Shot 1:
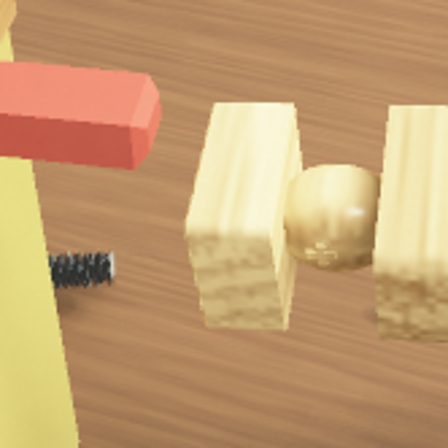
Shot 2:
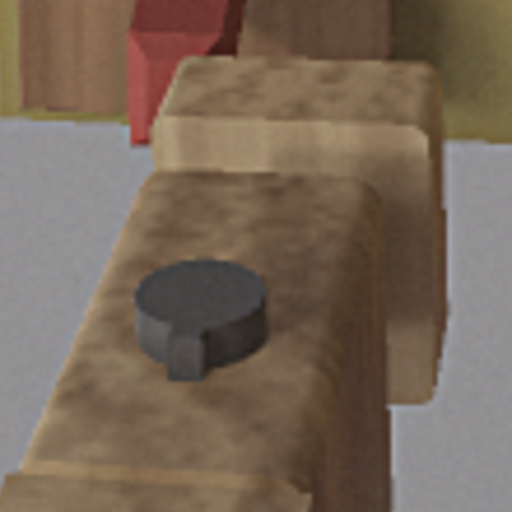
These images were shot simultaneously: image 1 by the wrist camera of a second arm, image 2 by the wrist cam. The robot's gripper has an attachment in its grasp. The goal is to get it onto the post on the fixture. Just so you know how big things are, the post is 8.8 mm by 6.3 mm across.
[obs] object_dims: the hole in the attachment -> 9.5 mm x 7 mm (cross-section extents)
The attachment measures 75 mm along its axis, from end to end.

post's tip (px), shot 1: (154, 123)

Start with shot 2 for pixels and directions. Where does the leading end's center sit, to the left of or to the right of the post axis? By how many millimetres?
right, 10.3 mm
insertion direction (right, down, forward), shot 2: [0.11, -0.35, 0.93]
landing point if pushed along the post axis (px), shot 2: (319, 147)
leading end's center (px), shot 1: (209, 214)
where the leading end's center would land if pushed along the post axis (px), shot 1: (154, 208)
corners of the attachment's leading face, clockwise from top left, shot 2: (177, 53), (442, 61), (449, 331), (194, 317)
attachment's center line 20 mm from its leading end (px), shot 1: (389, 219)

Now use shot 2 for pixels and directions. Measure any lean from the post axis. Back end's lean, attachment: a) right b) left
b

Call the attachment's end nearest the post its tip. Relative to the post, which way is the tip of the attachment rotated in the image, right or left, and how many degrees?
Right, 5 degrees
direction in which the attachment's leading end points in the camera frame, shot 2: [0.20, -0.34, 0.92]
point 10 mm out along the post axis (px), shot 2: (156, 172)

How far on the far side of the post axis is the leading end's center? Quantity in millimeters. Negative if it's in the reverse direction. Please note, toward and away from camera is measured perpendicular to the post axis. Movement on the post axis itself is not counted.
1.7

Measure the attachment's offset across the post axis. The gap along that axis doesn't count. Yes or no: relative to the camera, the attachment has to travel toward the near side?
Yes
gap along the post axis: 6.3 mm
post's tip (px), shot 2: (172, 100)
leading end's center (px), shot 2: (314, 193)
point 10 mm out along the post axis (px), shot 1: (245, 131)

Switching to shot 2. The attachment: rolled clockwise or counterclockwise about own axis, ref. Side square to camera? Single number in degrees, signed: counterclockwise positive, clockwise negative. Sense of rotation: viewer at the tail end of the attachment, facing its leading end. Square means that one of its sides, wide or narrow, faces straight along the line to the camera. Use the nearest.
17

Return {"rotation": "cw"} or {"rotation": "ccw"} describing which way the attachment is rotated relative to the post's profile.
{"rotation": "ccw"}

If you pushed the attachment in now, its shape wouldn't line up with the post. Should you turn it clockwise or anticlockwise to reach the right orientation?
Turn it clockwise.
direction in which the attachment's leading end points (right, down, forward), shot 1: [-0.99, -0.02, 0.17]
